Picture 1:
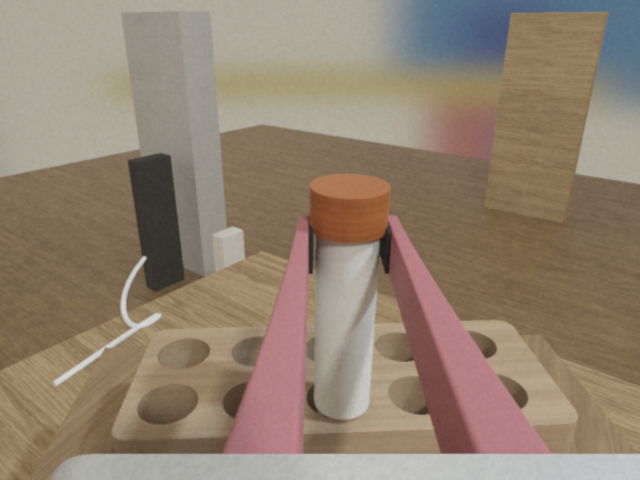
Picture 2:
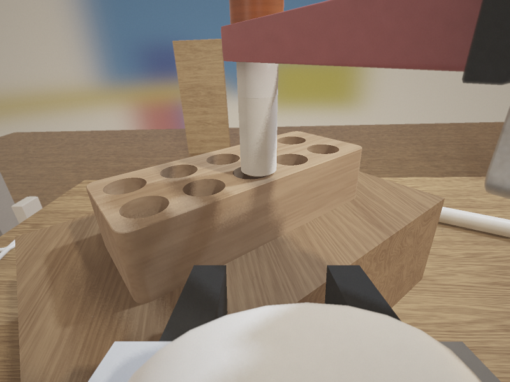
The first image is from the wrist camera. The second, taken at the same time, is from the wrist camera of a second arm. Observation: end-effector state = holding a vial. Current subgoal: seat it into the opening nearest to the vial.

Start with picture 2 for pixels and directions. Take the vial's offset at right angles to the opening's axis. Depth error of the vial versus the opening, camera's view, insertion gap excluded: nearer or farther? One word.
nearer
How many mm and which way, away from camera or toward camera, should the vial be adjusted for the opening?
2.5 mm away from the camera.
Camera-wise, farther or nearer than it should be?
Nearer
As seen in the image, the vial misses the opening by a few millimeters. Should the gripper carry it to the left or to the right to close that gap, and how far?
To the left, 4.4 mm
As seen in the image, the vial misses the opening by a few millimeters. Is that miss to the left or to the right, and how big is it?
To the right, 4.4 mm
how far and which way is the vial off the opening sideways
4.4 mm right
